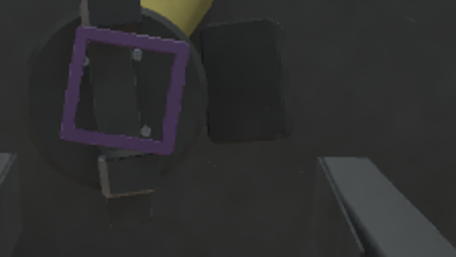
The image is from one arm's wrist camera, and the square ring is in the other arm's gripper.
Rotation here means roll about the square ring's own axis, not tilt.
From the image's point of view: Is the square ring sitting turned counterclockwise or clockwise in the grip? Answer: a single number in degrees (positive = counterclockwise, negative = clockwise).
-16
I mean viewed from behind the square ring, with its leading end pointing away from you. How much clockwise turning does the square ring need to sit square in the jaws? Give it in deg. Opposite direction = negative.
16
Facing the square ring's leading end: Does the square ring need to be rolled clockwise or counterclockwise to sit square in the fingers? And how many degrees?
Counterclockwise, 16°
